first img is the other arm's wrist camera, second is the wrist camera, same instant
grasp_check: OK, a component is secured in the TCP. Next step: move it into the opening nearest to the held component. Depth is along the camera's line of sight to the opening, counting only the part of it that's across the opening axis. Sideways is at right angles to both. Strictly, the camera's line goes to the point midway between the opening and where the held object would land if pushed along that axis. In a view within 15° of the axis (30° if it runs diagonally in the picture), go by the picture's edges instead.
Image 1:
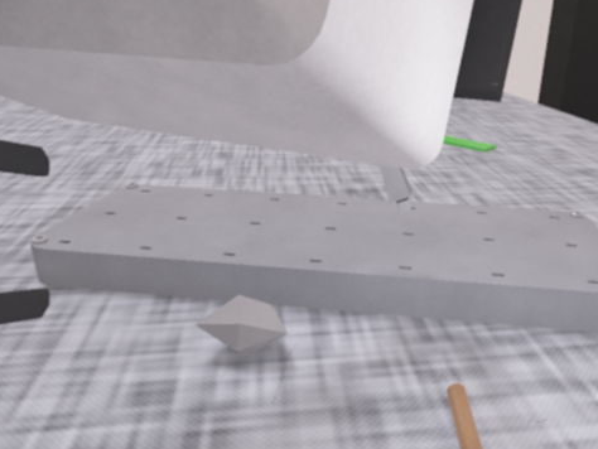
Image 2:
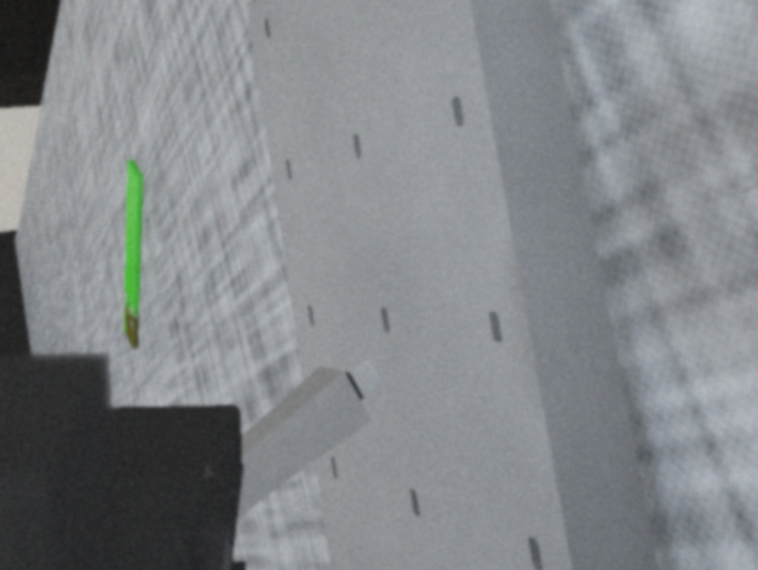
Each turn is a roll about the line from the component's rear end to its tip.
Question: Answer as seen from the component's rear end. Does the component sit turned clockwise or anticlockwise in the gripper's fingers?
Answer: Anticlockwise
